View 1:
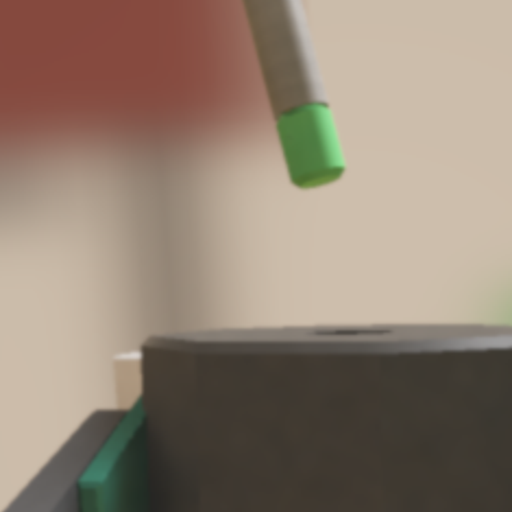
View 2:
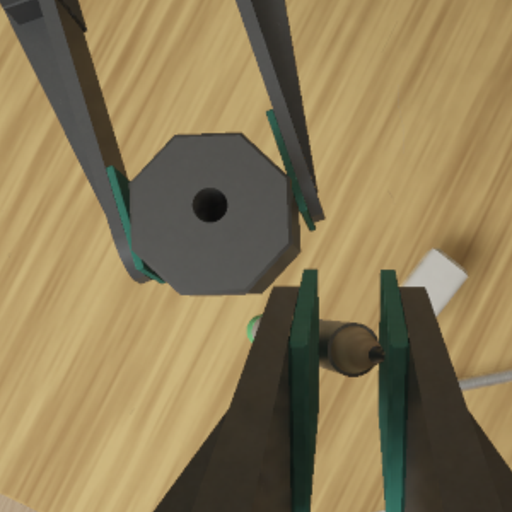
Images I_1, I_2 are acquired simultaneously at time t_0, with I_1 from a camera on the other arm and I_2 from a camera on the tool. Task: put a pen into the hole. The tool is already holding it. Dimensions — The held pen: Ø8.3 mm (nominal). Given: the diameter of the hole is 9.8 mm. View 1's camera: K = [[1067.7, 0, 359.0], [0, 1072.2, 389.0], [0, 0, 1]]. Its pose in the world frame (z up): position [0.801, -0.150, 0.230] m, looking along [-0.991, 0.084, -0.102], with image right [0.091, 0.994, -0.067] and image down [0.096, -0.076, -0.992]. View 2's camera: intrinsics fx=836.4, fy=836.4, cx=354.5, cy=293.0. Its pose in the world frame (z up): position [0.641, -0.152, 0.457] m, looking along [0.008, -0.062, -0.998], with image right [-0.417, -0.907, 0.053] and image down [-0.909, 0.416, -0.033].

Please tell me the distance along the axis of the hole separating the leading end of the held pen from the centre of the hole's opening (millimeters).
20.1 mm
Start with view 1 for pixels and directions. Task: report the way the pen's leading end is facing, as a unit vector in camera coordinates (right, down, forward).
[0.26, 0.97, 0.01]
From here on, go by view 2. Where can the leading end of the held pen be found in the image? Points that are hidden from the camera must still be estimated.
(262, 330)
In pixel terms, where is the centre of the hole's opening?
(210, 205)
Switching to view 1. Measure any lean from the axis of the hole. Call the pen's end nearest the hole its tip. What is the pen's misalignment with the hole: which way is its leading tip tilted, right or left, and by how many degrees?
Right, 13.9 degrees
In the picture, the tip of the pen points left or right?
right
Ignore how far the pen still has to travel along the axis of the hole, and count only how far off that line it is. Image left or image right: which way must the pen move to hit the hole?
Image right
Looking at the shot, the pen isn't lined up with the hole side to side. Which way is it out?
Left
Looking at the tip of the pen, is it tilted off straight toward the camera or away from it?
Toward
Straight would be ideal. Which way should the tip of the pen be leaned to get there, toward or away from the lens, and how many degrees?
Away from the lens, 5.4°
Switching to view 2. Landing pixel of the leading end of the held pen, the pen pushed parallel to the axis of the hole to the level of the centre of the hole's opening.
(269, 327)
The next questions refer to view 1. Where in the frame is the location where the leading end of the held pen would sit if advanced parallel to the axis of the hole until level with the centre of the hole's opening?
(322, 321)
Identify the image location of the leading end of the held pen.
(320, 182)
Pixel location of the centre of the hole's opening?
(350, 332)
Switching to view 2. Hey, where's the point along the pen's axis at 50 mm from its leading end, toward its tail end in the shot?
(302, 338)
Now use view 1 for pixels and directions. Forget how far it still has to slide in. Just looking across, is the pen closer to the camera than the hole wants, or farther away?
farther away
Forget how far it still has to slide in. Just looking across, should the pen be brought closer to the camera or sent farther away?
closer
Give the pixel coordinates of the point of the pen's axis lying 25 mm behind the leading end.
(275, 14)
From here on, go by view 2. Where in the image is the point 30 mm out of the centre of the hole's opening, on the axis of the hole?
(189, 190)
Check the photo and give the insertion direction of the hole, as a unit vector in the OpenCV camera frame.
[-0.01, 0.01, 1.00]
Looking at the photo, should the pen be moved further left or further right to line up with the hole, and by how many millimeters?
Further left, 16.6 mm
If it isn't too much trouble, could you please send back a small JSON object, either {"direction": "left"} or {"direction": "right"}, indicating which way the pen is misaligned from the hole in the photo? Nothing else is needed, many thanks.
{"direction": "right"}
